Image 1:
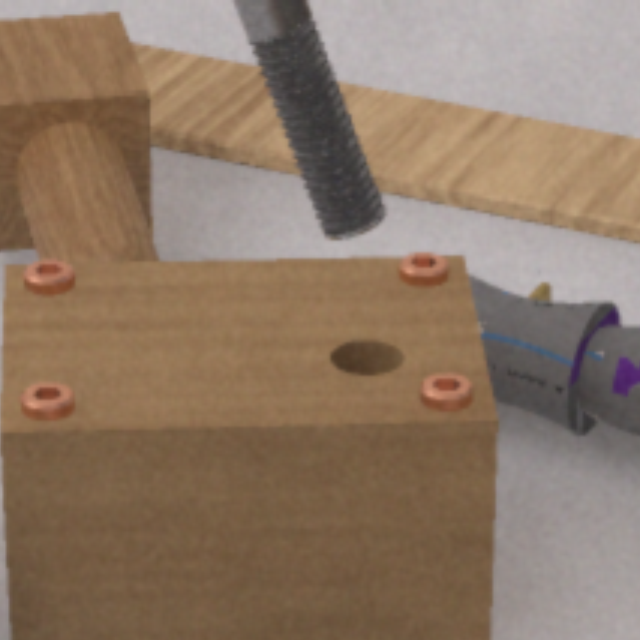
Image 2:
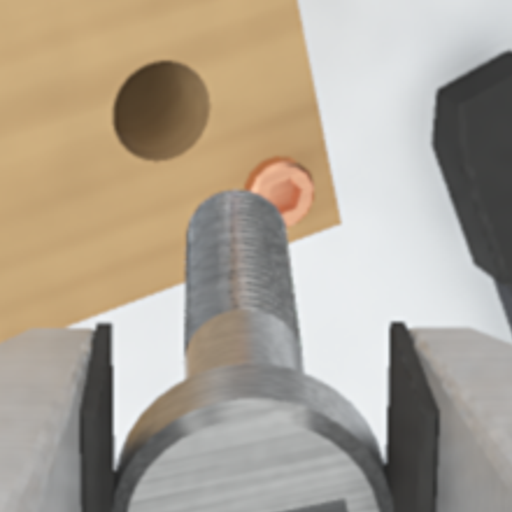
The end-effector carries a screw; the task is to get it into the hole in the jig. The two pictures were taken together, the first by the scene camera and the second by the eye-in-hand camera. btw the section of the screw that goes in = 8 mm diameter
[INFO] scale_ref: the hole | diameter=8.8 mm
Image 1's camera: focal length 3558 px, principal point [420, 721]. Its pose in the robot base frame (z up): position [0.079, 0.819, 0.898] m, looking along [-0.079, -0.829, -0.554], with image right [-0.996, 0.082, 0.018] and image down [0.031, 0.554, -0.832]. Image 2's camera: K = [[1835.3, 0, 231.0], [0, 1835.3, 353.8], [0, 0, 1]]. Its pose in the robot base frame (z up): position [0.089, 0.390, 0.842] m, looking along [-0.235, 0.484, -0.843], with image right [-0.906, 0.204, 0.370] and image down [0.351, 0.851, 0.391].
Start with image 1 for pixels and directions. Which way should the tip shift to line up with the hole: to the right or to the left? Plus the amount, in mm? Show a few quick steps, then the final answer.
Tip at [355, 224], hole at [367, 357]
Gap along the axis ≈ 19.2 mm
Pushed straight in, it lands at [354, 373]
Its miss has a component of 12.7 px to the left
Scale that way ≈ 8.49 px/mm
Offset = 12.7 / 8.49 = 1.5 mm
So: 1.5 mm right

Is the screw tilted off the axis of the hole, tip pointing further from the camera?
no

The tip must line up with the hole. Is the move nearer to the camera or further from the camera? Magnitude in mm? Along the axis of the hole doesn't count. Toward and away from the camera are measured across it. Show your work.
Image 1: tip at [355, 224], hole at [367, 357]
Image 2: tip at [236, 235], hole at [161, 111]
Let g be the gap along the axis, d the offset away from image 1's camera, and s the offset to the right in image 1
s ≈ -1.5 mm
In image 1 it looks 15.1 mm out along the axis: 0.88 g + 0.47 d = 15.1
In image 2 it looks 10.4 mm out along the axis: 0.44 g - 0.71 d + 0.56 s = 10.4
Solving: g = 19.2 mm, d = -3.9 mm
So: 3.9 mm further

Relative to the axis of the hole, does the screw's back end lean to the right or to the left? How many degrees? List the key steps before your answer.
Tip at [355, 224]
20 mm back along its center line: [294, 65]
If it were straight, that would be at [357, 61]
The difference has a component of 62.3 px to the left
At about 8.97 px/mm, that's 62.3 / 8.97 = 6.9 mm
Its back end leans asin(6.9 / 20) = 20° that way, so its tip points to the right
So: 20 degrees left

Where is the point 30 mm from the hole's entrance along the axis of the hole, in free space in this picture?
[369, 123]

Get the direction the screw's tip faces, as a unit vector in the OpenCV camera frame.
[0.33, 0.83, 0.46]

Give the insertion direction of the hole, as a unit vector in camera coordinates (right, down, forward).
[-0.02, 0.83, 0.55]

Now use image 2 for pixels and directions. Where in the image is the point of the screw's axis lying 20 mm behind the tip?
[242, 336]

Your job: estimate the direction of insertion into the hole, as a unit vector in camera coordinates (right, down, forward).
[-0.37, -0.39, 0.84]

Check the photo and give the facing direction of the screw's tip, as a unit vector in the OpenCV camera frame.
[-0.02, -0.39, 0.92]

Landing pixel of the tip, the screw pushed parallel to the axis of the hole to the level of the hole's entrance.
[152, 160]

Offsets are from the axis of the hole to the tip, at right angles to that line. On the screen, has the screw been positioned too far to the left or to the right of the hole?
It has been positioned too far to the left.

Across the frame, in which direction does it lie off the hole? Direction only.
left
